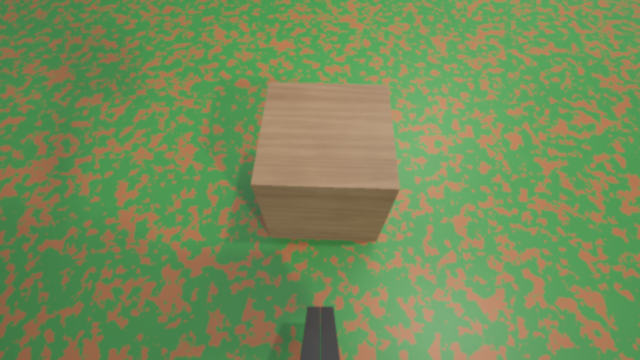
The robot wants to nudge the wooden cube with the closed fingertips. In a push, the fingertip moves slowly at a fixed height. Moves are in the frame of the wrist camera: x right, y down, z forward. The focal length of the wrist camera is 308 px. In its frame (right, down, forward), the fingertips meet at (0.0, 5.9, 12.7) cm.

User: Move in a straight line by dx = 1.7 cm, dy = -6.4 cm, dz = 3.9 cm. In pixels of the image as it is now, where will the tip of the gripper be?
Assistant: (352, 170)

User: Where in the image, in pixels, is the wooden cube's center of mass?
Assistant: (325, 166)

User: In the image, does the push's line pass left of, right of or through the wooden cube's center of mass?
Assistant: Right of it

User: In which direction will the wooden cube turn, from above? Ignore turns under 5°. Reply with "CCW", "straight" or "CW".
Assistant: CCW

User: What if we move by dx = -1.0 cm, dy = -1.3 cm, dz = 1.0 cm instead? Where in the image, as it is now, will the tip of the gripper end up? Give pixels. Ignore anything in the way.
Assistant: (297, 282)

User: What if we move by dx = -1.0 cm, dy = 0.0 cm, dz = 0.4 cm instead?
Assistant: (297, 318)

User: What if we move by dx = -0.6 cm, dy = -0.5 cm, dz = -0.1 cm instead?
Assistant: (305, 311)
